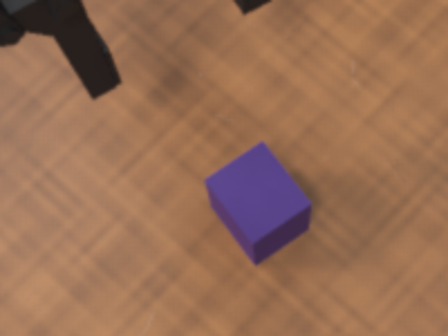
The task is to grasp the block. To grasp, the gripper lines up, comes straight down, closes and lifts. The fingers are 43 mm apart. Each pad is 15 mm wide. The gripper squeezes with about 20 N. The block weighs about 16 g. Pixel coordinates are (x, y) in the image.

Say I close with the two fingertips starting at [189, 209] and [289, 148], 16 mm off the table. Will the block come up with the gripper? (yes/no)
yes
